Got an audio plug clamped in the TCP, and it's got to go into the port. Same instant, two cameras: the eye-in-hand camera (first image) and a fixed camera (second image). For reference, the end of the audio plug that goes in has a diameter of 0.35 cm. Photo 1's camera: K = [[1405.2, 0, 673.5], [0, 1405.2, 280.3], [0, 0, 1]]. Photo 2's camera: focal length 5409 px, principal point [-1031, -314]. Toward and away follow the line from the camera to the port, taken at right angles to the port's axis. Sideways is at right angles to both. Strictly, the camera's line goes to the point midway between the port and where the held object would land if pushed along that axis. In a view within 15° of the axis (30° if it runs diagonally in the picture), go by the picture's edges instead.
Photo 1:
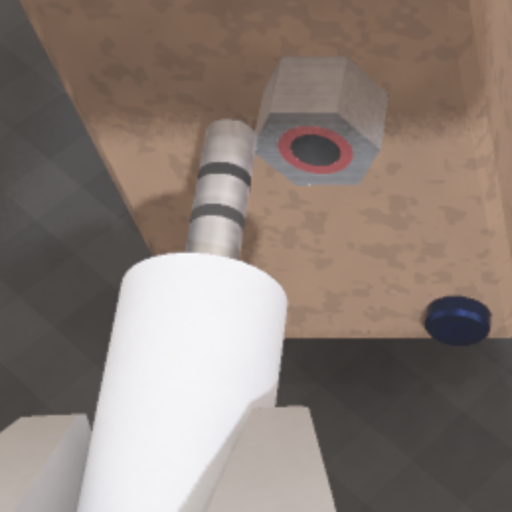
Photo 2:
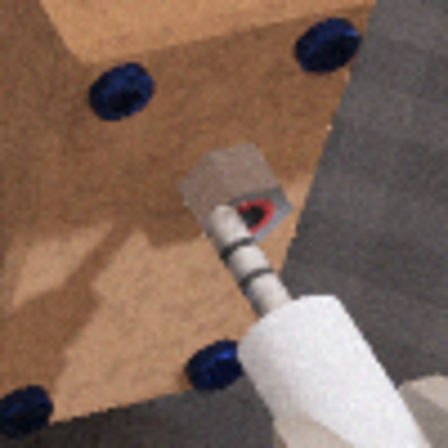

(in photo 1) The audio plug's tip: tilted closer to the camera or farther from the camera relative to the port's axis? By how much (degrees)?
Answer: 1.4° closer
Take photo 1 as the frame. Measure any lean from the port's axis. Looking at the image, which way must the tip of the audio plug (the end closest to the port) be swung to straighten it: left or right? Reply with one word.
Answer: right
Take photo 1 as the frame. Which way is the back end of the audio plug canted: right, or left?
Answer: It's canted right.
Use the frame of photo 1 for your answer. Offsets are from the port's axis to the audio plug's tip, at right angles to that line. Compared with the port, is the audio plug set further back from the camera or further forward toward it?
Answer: Further forward
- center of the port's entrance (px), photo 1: [315, 150]
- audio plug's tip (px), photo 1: [232, 129]
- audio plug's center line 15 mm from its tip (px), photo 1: [203, 309]
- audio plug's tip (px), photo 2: [215, 214]
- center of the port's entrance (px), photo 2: [247, 219]
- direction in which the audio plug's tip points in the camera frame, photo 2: [-0.34, -0.71, 0.62]
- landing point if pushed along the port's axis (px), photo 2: [209, 204]
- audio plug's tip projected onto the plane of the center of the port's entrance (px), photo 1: [235, 116]
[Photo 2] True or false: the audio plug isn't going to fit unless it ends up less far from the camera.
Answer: False
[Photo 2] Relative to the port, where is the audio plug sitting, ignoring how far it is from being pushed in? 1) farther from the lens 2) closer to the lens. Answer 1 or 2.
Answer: 2
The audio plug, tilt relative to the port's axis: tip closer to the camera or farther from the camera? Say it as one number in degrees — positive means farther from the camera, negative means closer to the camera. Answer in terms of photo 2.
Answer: -3.1
